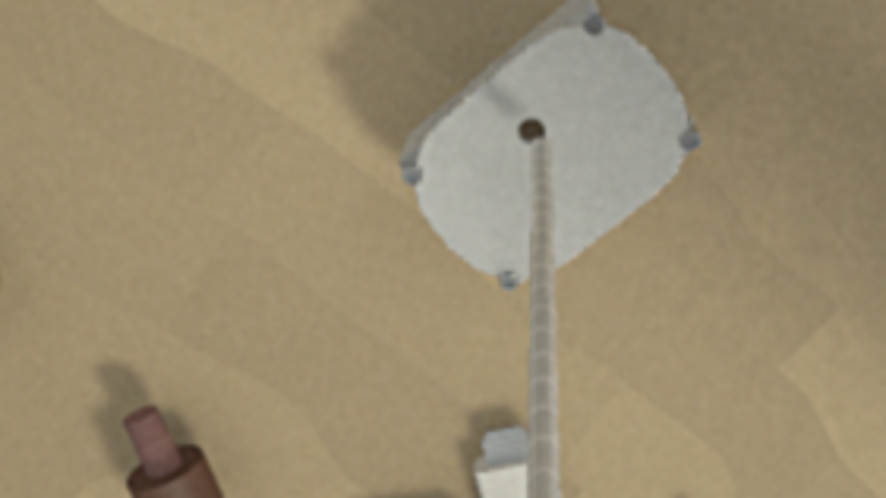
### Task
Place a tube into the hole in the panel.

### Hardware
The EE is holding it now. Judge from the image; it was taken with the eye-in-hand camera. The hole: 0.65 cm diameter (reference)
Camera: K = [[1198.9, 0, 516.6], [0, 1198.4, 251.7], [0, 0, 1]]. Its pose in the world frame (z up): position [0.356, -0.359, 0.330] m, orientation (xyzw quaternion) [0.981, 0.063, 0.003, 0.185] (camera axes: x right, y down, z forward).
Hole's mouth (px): [531, 131]
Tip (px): [541, 146]
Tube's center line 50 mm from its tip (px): [542, 245]
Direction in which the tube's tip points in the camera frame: [0.02, -0.45, 0.89]
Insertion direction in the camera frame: [0.02, -0.36, 0.93]
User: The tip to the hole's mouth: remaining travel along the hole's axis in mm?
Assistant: Unclear at this size: about 0 to 24 mm. A closer look would settle it.
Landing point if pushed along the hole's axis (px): [541, 135]
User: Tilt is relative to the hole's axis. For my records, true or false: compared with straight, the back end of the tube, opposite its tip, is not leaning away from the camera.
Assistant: False
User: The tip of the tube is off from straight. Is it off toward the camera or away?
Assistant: toward
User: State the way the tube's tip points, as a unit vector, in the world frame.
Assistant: [-0.01, 0.10, -1.00]
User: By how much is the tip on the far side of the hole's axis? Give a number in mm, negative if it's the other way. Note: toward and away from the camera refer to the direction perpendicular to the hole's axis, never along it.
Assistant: 1
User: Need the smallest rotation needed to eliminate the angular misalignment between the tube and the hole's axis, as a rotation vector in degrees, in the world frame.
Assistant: [-6, -1, 0]
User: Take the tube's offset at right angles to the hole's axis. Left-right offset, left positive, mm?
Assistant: -2 mm
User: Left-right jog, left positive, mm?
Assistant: 2 mm
